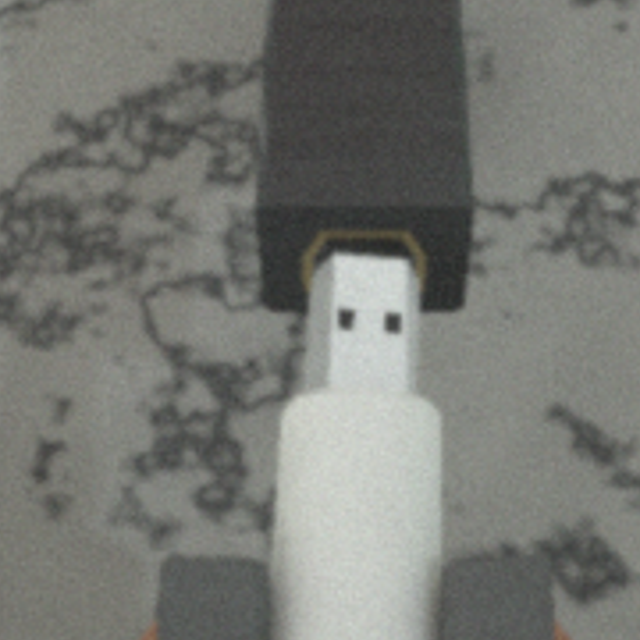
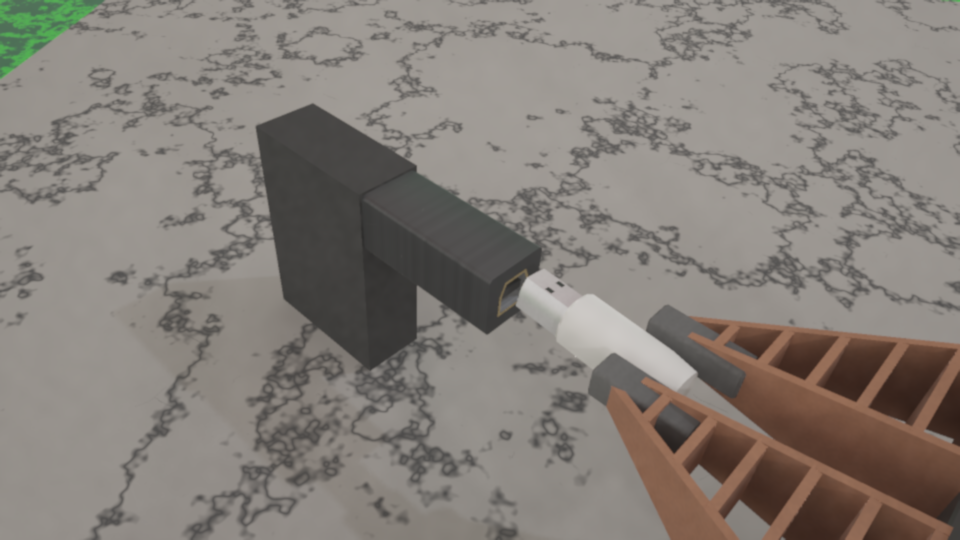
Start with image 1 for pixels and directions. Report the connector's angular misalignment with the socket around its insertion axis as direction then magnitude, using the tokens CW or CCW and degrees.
CW 7
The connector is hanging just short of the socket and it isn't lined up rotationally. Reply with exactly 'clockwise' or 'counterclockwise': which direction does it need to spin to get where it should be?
counterclockwise
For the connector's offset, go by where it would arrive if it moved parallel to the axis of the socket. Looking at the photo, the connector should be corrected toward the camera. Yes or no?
No
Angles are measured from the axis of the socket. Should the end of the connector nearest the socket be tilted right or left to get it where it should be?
left
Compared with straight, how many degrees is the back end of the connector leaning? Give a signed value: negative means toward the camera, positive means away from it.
+3°
